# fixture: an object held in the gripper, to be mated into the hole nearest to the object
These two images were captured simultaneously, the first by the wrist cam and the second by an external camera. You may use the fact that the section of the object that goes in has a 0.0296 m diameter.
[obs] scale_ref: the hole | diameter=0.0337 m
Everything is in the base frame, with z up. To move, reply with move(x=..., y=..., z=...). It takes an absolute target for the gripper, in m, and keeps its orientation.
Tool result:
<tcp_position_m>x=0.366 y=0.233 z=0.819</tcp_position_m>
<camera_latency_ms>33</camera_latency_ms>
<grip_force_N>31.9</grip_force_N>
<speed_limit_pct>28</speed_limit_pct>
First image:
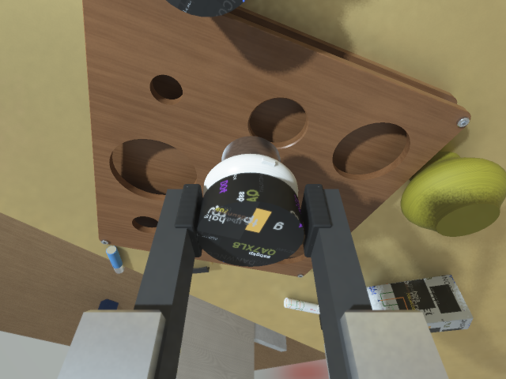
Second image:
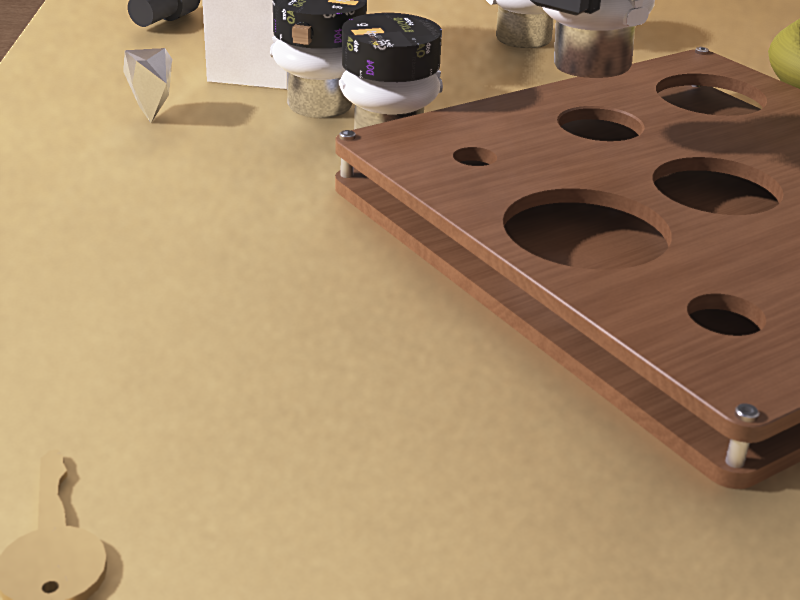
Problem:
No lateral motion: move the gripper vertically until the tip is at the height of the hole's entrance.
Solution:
move(x=0.366, y=0.233, z=0.790)
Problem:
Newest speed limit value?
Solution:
28%
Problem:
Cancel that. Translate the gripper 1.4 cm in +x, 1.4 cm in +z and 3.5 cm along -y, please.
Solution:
move(x=0.380, y=0.198, z=0.833)
